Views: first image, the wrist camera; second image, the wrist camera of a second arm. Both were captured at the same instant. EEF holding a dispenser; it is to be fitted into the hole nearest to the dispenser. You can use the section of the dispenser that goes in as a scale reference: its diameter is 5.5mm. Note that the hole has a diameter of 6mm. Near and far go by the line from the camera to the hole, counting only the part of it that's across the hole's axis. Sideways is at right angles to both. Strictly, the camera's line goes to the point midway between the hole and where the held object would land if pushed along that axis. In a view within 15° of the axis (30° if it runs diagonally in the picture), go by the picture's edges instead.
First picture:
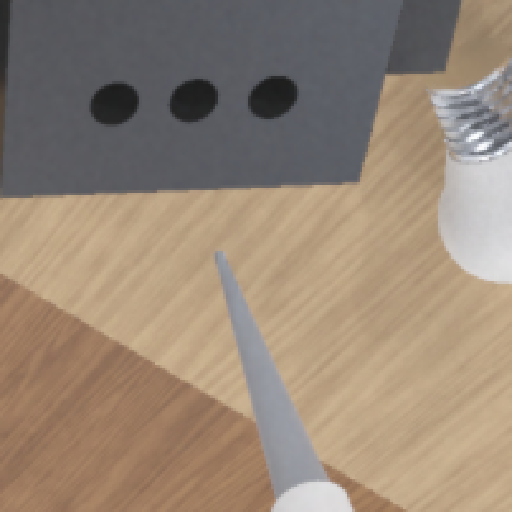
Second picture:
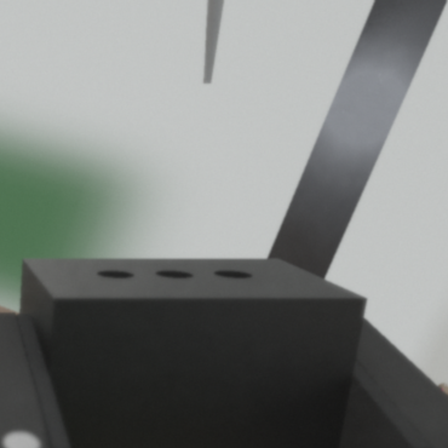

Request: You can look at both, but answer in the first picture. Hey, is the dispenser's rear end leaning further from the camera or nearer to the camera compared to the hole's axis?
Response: Nearer

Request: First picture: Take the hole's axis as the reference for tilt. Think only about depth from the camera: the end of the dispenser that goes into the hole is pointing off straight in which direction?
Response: Away from the camera

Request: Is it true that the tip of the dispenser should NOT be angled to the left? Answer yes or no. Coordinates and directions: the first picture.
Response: yes

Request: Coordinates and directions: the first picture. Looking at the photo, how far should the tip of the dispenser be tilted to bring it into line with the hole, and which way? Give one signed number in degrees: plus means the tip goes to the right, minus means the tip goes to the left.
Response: 3.0°

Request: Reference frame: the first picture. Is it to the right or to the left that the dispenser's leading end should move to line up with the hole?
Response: Right

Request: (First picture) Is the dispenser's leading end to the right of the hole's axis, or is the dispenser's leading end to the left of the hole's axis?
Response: Left
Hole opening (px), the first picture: (193, 100)
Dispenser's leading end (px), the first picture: (218, 254)
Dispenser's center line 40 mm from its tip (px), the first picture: (303, 493)
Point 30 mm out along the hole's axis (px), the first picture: (234, 254)
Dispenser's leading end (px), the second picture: (207, 83)
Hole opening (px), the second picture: (174, 274)
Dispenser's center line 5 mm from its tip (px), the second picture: (210, 48)
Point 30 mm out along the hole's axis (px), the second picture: (195, 82)
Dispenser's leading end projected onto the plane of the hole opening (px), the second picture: (184, 274)
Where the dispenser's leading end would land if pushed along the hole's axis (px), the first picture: (179, 101)

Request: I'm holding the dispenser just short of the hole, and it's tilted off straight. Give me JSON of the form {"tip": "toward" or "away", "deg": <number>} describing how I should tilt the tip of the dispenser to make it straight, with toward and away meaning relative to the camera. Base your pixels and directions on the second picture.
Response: {"tip": "toward", "deg": 3.6}
